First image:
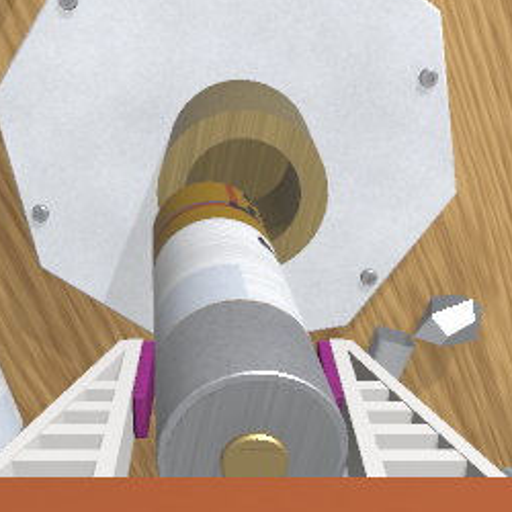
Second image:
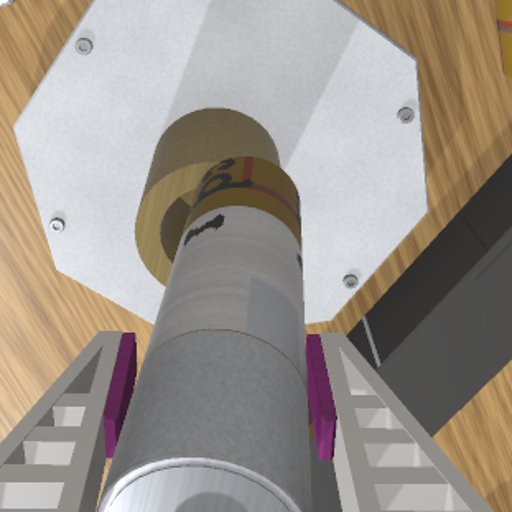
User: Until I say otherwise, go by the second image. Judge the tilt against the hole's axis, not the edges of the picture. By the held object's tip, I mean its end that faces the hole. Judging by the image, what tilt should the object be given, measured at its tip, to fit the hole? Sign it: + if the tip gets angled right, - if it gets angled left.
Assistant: -5.2°
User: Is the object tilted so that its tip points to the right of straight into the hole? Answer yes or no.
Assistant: yes
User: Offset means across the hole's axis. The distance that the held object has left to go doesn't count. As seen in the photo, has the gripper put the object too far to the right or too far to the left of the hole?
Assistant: It has put it too far to the right.
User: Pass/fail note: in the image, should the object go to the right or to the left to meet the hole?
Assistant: To the left
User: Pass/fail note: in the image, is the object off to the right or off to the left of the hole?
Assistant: Off to the right
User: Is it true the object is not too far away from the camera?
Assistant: Yes
